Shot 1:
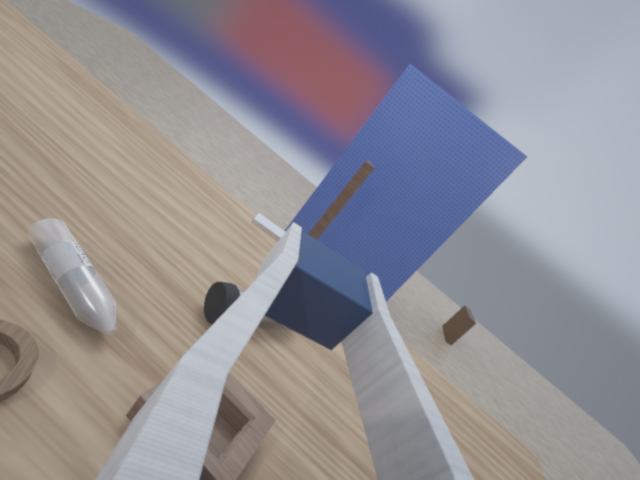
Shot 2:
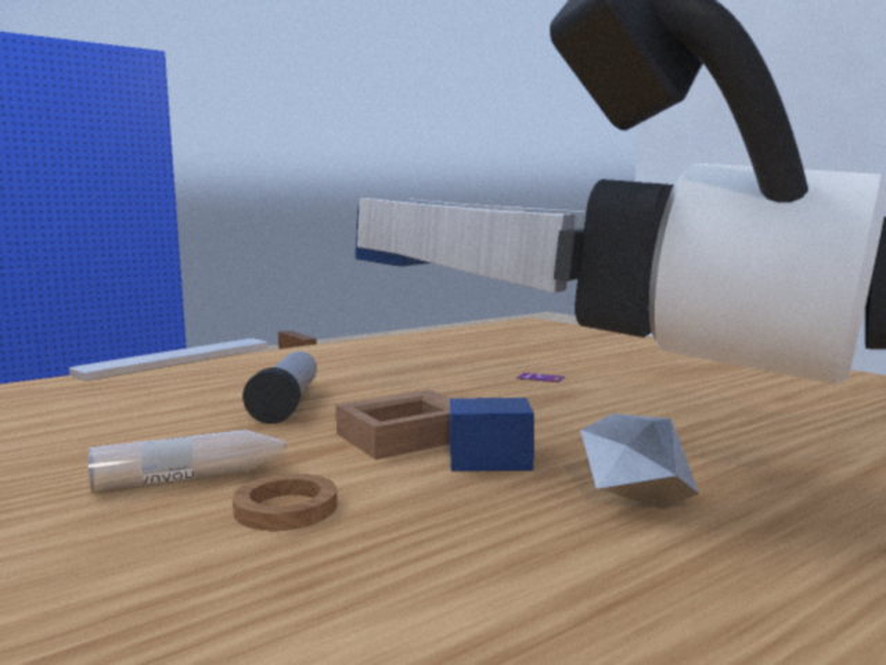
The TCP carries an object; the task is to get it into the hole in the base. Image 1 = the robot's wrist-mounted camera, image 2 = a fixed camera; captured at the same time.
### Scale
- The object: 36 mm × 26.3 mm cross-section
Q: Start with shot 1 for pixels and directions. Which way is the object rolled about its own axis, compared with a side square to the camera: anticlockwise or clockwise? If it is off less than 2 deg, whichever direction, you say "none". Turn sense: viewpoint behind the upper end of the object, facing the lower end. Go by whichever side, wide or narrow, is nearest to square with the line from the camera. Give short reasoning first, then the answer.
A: Across its lower end, its midline runs from (260, 289) to (329, 326)
Square to the camera, that would run from (266, 279) to (326, 338)
So it's rolled about 25° anticlockwise
So: anticlockwise

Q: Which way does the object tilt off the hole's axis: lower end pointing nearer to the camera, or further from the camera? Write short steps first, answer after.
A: If it were straight, the object would be seen about 60° from end-on
It's seen about 54° from end-on
Its upper end leans 60 - 54 = 6° nearer to the camera, so its lower end points further from the camera
So: further

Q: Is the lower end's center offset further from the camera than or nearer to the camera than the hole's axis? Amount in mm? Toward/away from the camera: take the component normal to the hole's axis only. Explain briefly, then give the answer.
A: Shot 1: lower end at (296, 308), hole at (211, 408)
Shot 2: lower end at (399, 260), hole at (403, 407)
Let g be the gap along the axis, d the offset away from shot 1's camera, and s the offset to the right in shot 1
s ≈ 0.0 mm
In shot 1 it looks 47.6 mm out along the axis: 0.65 g + 0.76 d = 47.6
In shot 2 it looks 70.2 mm out along the axis: 0.96 g + 0.23 d + 0.14 s = 70.2
Solving: g = 73.1 mm, d = 0.1 mm
So: 0.1 mm further

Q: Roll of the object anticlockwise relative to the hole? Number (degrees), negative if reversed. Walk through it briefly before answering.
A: Across its lower end, its midline runs from (260, 289) to (329, 326)
Matched to the hole, that would run from (267, 279) to (325, 339)
So it's rolled about 28° anticlockwise
So: 28
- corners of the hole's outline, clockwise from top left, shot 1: (164, 397), (203, 367), (251, 418), (220, 457)
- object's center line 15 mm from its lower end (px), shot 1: (317, 286)
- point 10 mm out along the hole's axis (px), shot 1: (221, 396)
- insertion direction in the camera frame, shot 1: [-0.60, 0.73, 0.32]
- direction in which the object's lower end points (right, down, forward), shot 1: [-0.60, 0.68, 0.42]
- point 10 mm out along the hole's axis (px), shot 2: (402, 388)
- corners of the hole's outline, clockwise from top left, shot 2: (357, 407), (421, 396), (448, 408), (382, 420)
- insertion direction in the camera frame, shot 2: [0.01, 0.99, 0.17]
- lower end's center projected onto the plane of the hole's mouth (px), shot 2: (402, 407)
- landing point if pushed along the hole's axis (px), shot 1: (211, 407)

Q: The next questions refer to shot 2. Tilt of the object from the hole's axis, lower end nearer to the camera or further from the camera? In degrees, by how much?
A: 3 deg further

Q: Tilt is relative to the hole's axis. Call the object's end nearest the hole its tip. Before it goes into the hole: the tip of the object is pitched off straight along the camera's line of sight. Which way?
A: Away from the lens
